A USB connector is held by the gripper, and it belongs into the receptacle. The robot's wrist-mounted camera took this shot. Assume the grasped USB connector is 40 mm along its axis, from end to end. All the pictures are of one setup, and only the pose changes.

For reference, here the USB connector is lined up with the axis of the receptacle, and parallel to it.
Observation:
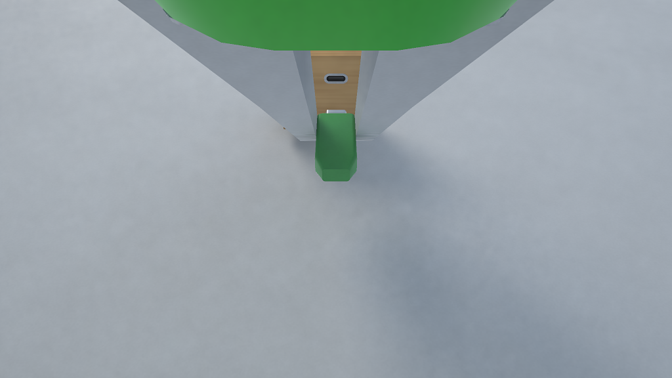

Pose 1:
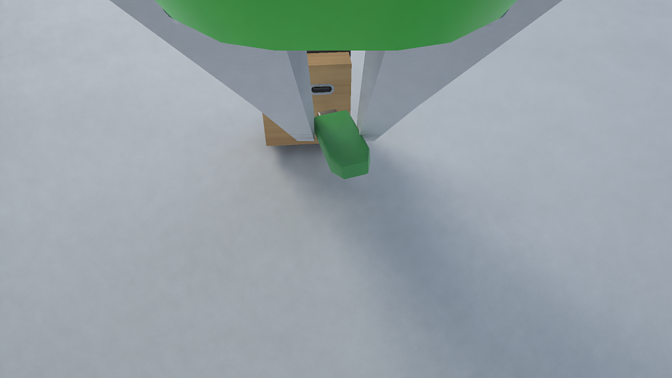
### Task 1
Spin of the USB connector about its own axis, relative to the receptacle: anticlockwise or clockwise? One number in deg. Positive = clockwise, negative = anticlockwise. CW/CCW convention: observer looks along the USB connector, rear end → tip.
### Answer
-5
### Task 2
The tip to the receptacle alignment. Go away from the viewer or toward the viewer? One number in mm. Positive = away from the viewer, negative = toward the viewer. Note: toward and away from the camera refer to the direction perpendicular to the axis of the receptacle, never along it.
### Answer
-4.3
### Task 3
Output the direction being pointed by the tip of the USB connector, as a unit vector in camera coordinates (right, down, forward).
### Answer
[-0.25, -0.61, 0.75]
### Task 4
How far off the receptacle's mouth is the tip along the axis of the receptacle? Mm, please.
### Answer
11.8 mm

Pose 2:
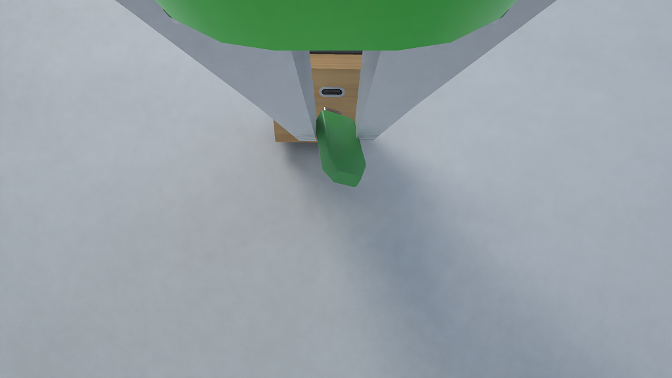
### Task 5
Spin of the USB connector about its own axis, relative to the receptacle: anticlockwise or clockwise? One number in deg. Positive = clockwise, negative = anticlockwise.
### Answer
24
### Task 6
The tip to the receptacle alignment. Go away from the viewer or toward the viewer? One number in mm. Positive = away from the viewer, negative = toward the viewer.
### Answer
-1.9
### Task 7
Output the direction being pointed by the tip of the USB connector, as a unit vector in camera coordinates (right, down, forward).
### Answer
[-0.13, -0.70, 0.70]
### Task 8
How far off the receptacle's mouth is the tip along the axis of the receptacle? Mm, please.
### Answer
10.9 mm

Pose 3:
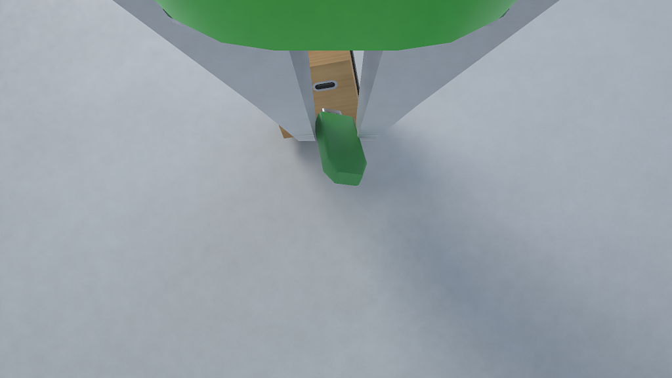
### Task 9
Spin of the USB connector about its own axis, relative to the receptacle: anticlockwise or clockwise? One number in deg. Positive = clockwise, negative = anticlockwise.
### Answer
29
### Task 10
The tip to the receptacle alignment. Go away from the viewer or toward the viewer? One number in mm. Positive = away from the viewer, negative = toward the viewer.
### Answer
0.4
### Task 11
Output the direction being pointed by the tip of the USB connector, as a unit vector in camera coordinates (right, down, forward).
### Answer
[-0.15, -0.70, 0.70]
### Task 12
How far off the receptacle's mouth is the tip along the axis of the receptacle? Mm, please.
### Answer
16.3 mm

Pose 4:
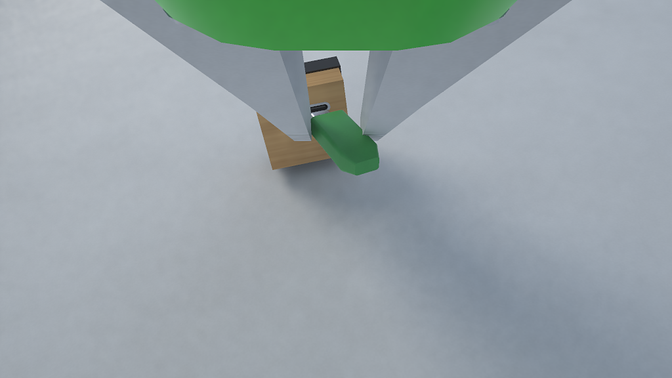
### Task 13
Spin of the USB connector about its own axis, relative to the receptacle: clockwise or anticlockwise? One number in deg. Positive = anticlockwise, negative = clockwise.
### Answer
-7
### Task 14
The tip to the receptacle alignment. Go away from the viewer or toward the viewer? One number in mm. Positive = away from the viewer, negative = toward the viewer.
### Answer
3.7
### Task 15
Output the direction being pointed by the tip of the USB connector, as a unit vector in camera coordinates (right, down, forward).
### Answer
[-0.43, -0.57, 0.70]
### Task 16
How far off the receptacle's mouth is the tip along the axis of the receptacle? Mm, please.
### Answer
10.5 mm

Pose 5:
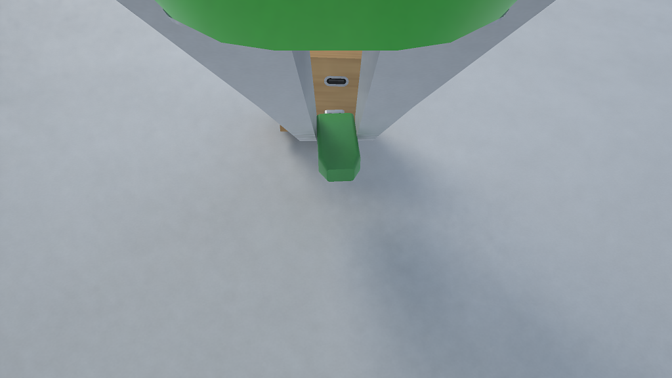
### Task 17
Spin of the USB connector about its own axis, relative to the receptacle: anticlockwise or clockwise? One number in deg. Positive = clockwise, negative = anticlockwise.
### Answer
-3
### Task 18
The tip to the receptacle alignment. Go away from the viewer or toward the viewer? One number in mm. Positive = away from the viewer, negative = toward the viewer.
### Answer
-1.4
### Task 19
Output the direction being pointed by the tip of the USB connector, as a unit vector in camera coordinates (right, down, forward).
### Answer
[-0.06, -0.66, 0.75]
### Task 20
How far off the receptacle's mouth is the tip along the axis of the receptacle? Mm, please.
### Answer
22.8 mm
